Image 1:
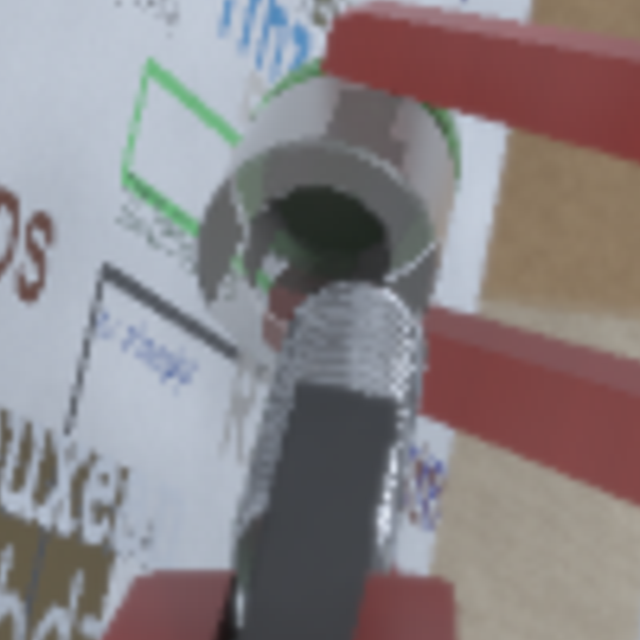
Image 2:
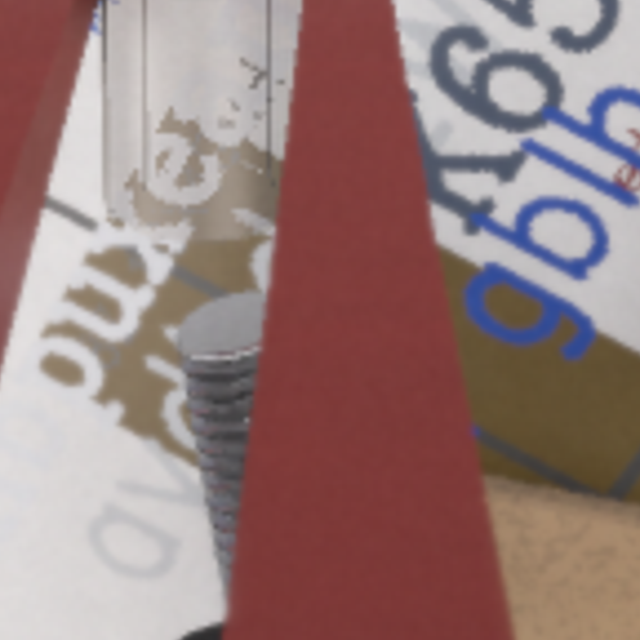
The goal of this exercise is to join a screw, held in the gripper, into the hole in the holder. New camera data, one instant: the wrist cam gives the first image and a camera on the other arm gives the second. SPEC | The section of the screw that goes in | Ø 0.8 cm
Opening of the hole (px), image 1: (316, 260)
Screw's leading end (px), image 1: (356, 344)
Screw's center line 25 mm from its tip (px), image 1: (299, 605)
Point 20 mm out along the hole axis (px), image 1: (273, 378)
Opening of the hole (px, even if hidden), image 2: (209, 193)
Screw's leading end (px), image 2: (233, 321)
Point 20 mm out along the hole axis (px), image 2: (211, 480)
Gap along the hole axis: 7 mm
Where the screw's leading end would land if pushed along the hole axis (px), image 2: (232, 218)
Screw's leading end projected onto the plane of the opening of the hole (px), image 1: (367, 304)
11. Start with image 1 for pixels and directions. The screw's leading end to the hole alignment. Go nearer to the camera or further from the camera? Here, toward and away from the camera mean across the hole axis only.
Nearer
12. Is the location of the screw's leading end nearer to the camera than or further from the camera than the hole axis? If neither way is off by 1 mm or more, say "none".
Further
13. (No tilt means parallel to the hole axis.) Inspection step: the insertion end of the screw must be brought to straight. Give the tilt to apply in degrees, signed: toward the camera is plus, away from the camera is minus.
-10°
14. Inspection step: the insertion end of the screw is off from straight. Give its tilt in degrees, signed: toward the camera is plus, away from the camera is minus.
10°
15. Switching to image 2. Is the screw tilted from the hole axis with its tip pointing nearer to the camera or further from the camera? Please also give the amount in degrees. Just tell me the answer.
Further, 3°
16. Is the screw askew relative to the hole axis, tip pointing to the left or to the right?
Left
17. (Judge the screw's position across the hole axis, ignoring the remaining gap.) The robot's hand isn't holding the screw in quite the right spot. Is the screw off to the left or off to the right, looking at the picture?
It's off to the right.
